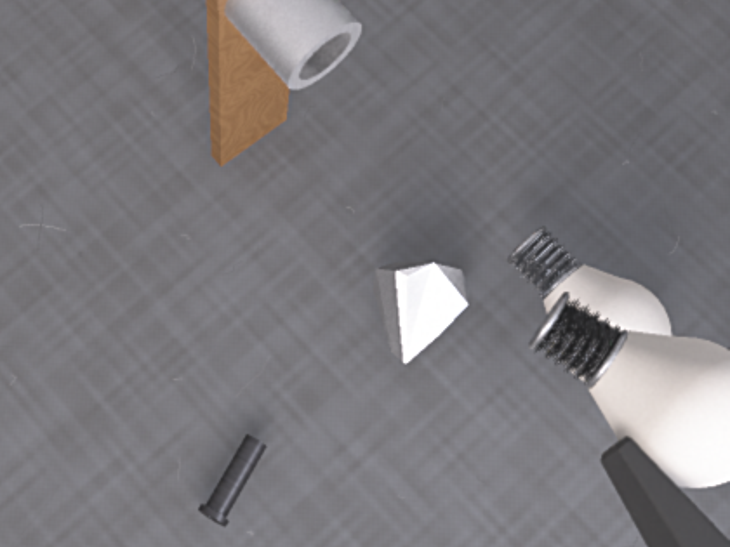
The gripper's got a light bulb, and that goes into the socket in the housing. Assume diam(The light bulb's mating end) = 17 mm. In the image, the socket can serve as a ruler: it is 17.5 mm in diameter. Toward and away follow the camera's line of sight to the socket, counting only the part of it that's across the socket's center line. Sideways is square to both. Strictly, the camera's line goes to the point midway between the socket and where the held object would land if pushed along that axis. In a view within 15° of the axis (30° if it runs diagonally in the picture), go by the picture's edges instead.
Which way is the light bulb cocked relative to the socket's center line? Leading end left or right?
left

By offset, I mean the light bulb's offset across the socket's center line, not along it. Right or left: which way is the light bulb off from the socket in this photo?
It's off to the left.

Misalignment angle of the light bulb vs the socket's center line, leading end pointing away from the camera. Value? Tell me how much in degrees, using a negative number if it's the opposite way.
-7

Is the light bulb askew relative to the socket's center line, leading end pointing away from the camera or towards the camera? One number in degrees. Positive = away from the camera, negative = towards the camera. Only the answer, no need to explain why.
-7

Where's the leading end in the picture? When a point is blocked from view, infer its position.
(546, 318)

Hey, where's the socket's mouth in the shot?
(325, 56)

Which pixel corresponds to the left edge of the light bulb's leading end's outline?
(528, 345)

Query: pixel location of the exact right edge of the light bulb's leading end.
(564, 292)

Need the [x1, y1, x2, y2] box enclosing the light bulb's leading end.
[528, 292, 564, 345]

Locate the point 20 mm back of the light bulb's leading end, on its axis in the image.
(620, 367)

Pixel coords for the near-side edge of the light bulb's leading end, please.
(547, 319)

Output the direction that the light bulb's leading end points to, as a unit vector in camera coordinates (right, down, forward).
[-0.80, -0.54, 0.24]

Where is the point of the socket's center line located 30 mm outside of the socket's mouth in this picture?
(400, 139)

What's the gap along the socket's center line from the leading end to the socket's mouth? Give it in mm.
86 mm

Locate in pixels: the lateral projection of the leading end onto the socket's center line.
(556, 310)

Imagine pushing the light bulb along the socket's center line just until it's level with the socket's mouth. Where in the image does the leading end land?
(315, 63)
